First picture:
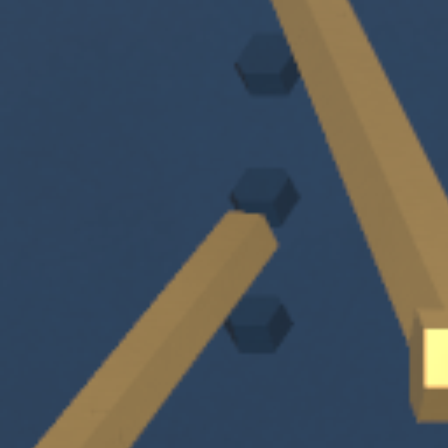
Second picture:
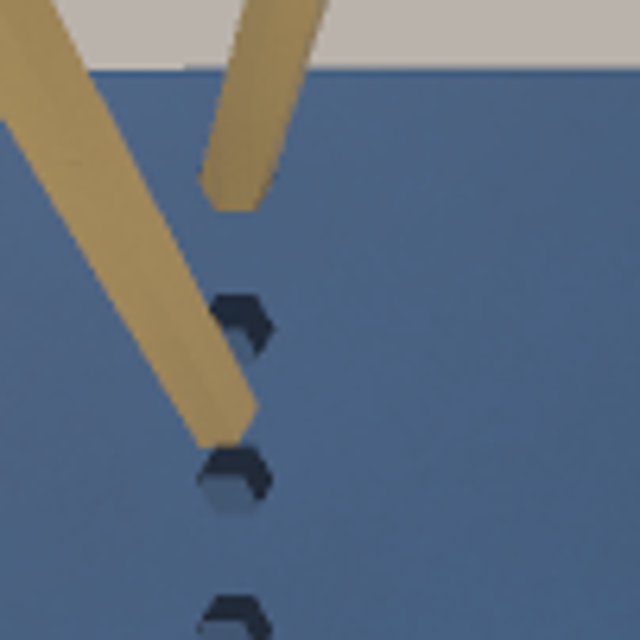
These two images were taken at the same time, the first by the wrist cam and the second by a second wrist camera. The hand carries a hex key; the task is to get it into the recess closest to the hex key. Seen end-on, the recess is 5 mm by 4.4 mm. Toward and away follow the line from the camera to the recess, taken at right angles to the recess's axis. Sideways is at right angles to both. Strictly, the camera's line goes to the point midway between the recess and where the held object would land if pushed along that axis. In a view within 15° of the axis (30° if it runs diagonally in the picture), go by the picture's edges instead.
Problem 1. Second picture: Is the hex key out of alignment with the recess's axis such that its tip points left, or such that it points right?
Right

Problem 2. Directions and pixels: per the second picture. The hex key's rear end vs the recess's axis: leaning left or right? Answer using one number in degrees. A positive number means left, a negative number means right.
17.9

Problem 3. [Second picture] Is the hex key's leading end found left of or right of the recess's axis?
Left

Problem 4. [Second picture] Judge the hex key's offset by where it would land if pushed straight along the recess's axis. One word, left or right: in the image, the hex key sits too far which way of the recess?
left

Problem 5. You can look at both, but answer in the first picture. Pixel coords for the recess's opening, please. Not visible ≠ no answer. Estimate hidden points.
(264, 197)

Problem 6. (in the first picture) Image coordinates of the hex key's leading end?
(245, 240)

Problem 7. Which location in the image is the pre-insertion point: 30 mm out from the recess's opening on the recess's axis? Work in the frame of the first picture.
(313, 356)

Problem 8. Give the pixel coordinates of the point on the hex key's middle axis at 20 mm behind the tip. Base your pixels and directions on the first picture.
(164, 344)

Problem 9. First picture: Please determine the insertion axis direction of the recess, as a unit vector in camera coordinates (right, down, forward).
[0.00, -0.40, 0.92]

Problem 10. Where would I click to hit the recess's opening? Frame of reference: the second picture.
(235, 480)

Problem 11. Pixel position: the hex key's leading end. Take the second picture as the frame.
(220, 412)

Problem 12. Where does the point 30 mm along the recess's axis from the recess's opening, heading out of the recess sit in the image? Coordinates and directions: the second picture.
(316, 269)

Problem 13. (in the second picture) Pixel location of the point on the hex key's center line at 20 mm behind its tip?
(141, 269)

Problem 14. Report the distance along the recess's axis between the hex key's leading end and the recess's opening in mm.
10 mm

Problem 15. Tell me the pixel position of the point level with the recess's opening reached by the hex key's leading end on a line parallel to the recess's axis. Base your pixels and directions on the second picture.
(199, 474)

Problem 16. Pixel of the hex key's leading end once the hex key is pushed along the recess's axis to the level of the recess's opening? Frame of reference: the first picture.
(231, 192)

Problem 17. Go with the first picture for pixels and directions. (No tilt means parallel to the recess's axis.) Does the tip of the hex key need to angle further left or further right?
Further left

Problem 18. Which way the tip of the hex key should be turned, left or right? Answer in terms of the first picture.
It should be turned to the left.

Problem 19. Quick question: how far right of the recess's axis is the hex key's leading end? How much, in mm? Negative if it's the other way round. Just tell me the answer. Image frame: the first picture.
-2

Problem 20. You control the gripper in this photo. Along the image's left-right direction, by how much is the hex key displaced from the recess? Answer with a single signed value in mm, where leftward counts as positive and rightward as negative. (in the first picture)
+2 mm
